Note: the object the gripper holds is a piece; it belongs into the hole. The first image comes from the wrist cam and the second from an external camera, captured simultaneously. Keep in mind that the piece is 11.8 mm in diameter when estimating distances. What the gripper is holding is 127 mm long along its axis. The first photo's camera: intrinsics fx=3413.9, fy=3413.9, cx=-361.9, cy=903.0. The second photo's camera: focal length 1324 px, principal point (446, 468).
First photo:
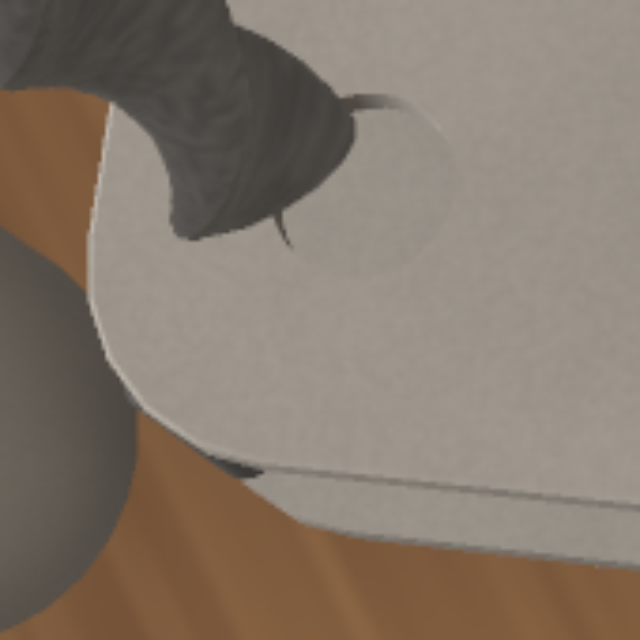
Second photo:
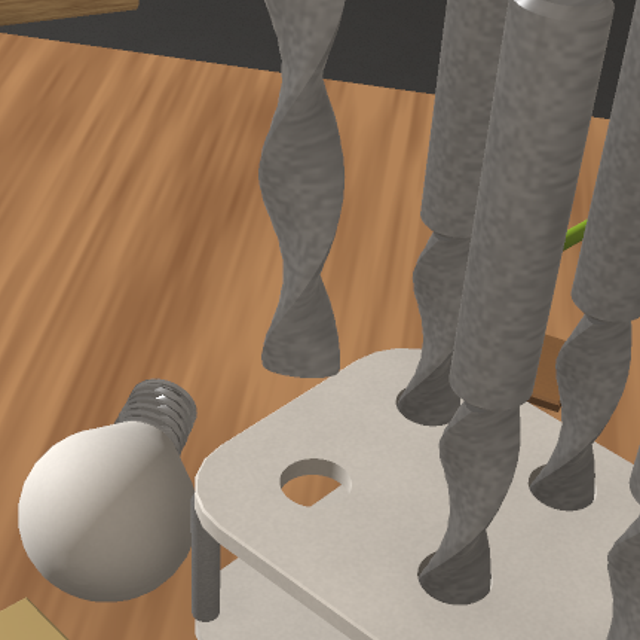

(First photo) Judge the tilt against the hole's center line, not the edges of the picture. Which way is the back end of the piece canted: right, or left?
It's canted left.

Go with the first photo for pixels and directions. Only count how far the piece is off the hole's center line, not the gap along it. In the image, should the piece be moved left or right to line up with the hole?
Right

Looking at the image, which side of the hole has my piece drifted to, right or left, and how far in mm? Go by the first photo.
Left, 0.8 mm

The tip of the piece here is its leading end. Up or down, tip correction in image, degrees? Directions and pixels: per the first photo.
Up 2°

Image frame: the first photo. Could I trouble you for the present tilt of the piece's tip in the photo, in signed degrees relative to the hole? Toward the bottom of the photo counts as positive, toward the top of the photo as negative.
+2°

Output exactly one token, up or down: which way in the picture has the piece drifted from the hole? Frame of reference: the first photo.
down
